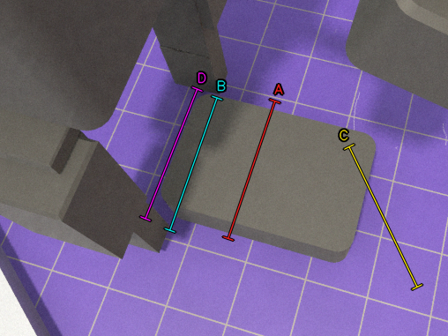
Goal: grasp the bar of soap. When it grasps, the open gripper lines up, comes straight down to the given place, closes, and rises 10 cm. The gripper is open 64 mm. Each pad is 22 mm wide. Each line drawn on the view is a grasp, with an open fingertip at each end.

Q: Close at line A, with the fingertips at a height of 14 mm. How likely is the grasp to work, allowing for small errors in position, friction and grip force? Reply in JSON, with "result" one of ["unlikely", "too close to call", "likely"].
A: {"result": "likely"}
